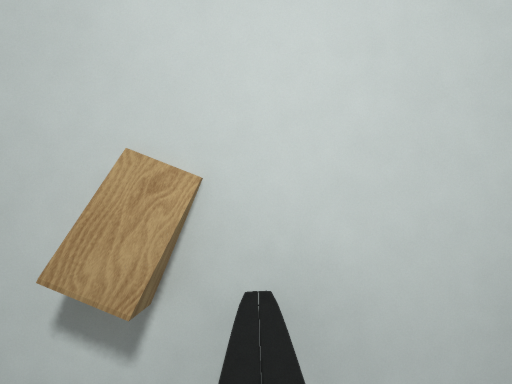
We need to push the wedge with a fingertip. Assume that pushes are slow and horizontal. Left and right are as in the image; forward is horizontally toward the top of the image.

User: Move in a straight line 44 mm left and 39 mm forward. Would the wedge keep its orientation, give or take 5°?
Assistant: No

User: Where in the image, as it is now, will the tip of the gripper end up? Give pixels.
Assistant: (163, 207)
